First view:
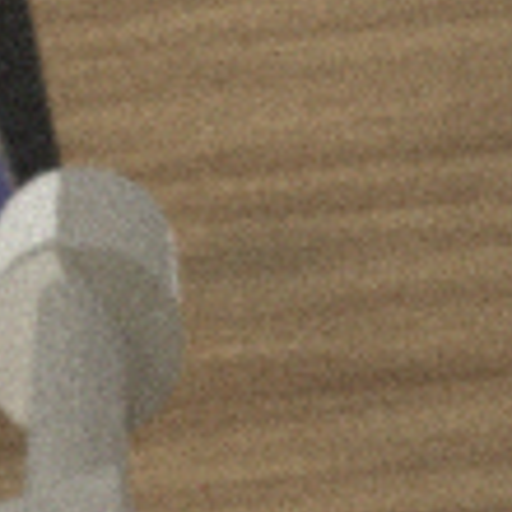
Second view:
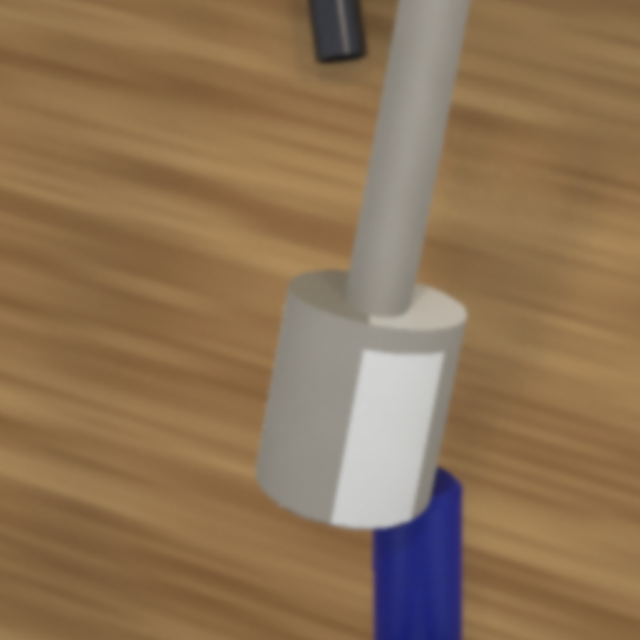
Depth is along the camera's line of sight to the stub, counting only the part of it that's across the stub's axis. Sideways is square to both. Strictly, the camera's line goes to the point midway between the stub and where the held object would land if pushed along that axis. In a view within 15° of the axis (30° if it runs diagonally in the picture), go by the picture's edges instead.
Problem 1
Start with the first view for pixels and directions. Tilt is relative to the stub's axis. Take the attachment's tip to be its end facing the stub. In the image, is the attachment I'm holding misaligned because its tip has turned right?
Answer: Yes

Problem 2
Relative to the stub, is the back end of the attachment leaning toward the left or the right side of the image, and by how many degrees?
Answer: Toward the left side, 11.1 degrees

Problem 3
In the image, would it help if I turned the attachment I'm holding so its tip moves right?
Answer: No

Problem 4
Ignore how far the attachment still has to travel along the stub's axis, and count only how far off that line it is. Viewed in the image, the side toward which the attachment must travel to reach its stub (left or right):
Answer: Left

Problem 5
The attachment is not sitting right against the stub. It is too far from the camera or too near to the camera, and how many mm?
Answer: Too near to the camera, by 5 mm.

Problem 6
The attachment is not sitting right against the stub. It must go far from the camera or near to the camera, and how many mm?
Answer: Far from the camera, by 5 mm.

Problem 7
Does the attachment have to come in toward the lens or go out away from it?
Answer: out
